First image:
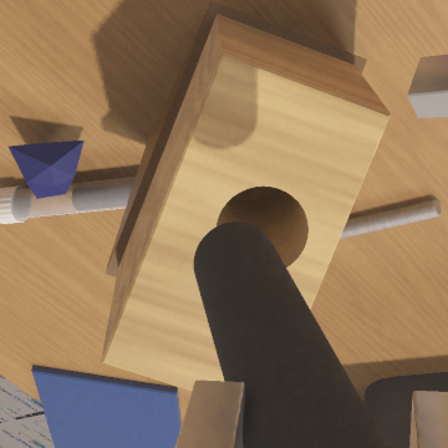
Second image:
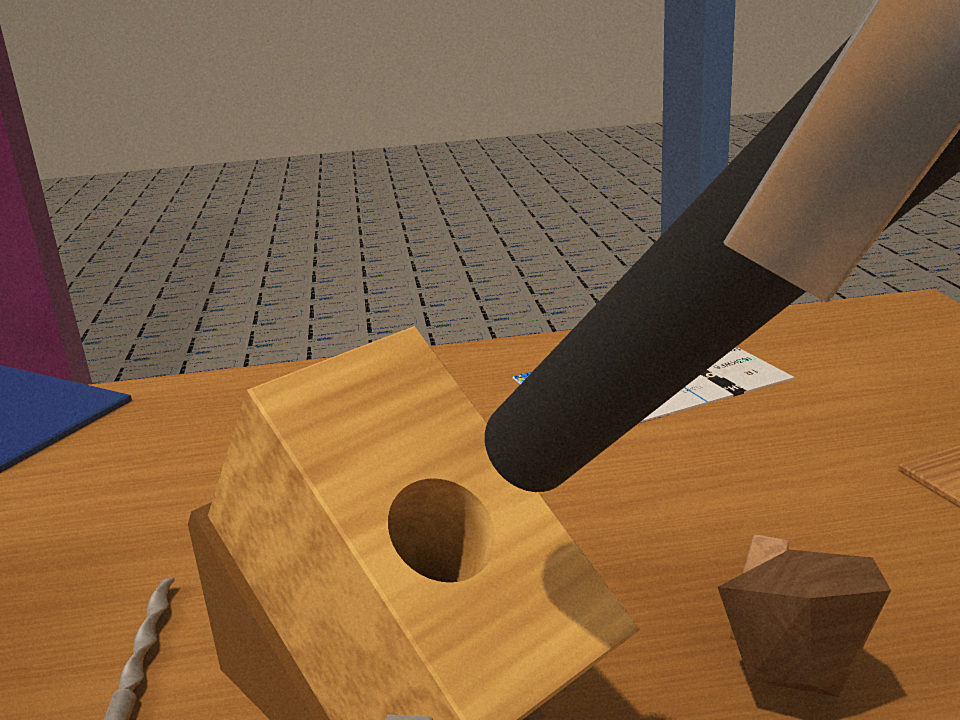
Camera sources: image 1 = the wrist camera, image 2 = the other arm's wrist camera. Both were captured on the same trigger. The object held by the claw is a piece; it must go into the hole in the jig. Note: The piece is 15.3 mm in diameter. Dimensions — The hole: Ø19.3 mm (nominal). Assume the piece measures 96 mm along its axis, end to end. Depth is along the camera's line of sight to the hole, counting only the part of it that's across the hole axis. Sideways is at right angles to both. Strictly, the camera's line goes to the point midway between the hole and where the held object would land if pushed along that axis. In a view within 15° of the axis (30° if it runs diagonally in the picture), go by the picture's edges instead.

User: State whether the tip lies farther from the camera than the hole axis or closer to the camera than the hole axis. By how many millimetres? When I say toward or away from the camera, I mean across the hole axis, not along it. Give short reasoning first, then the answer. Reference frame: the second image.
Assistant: The second image: tip at (529, 445), hole at (442, 528)
The first image: tip at (235, 262), hole at (262, 231)
Let g be the gap along the axis, d the offset away from the second image's camera, and s the offset to the right in the second image
s ≈ 3.1 mm
In the second image it looks 18.2 mm out along the axis: 0.54 g + 0.84 d - 0.01 s = 18.2
In the first image it looks -5.9 mm across the axis (right is positive): -0.98 d + 0.19 s = -5.9
Solving: g = 23.5 mm, d = 6.6 mm
Answer: farther, 6.6 mm
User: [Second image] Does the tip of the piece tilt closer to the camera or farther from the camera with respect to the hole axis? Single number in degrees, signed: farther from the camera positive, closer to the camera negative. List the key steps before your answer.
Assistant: If it were straight, the piece would be seen about 40° from end-on
It's seen about 35° from end-on
Its tail end leans 40 - 35 = 5° closer to the camera, so its tip points farther from the camera
Answer: 5
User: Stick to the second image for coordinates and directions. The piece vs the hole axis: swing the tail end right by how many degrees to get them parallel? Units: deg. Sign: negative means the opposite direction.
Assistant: -5
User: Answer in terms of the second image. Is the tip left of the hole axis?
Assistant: no
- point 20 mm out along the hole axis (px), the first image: (269, 270)
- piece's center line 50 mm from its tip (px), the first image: (281, 374)
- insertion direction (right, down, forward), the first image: [-0.09, -0.14, 0.99]
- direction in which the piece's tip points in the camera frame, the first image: [-0.18, -0.05, 0.98]
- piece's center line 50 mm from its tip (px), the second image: (717, 274)
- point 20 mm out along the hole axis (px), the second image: (484, 472)
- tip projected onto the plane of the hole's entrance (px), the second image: (476, 514)
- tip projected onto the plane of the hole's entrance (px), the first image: (230, 216)
